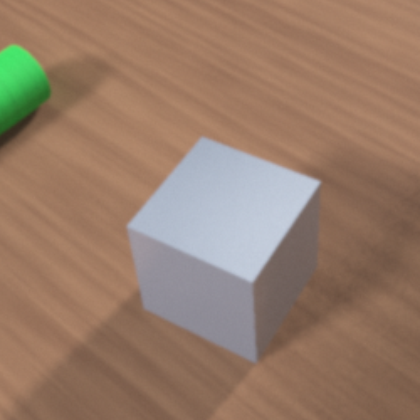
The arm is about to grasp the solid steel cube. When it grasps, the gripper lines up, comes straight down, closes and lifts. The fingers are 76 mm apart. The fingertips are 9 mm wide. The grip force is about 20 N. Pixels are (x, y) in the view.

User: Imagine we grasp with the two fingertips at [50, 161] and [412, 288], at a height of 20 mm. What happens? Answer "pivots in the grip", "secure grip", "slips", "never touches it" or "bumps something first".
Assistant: secure grip
